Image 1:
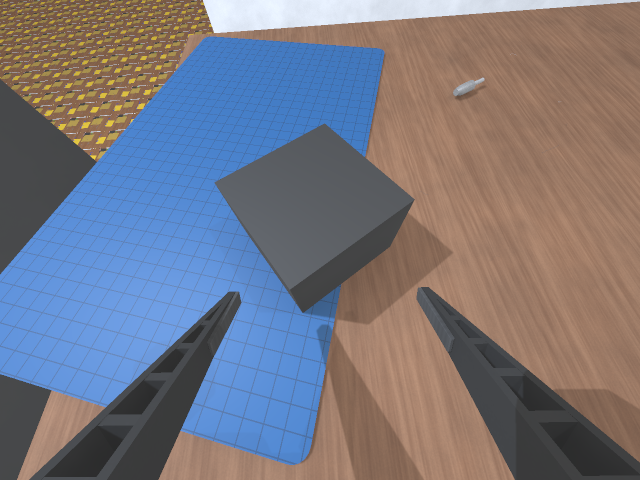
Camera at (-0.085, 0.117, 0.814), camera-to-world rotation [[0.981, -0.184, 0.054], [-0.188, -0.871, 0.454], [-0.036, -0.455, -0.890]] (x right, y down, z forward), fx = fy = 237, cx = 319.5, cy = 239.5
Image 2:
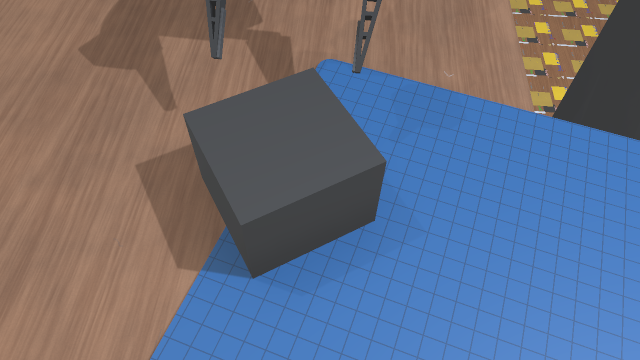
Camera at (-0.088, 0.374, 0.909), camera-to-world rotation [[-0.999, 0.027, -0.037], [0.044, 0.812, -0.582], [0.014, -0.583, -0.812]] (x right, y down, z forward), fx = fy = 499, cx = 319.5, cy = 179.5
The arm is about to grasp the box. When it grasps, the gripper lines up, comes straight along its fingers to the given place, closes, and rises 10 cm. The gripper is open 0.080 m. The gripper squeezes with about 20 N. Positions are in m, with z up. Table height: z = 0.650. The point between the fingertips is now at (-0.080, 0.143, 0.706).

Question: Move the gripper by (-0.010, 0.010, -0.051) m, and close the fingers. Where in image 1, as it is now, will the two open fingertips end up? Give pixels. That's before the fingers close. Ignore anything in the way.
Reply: (250, 304) and (370, 301)

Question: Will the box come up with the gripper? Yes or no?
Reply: No

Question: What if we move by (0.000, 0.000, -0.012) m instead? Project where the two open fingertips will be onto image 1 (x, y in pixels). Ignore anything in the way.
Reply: (248, 302) and (409, 299)
